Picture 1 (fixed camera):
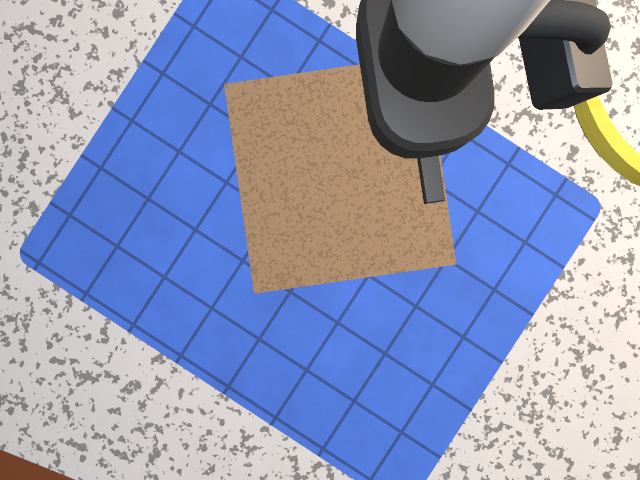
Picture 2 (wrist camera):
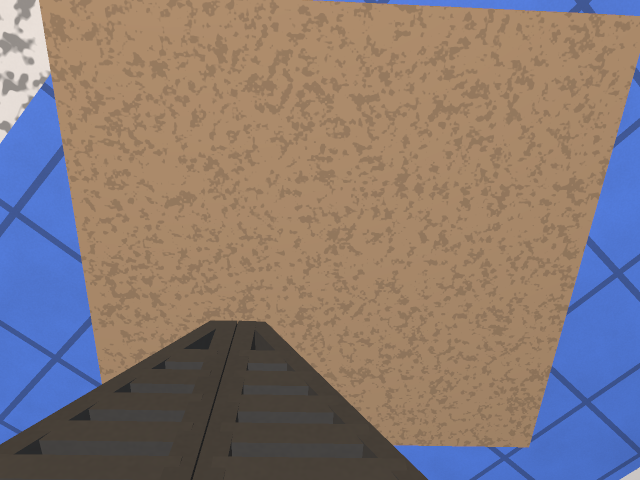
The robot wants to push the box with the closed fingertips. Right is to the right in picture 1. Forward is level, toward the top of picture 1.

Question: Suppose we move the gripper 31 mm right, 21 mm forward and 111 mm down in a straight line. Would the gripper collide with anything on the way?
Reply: Yes
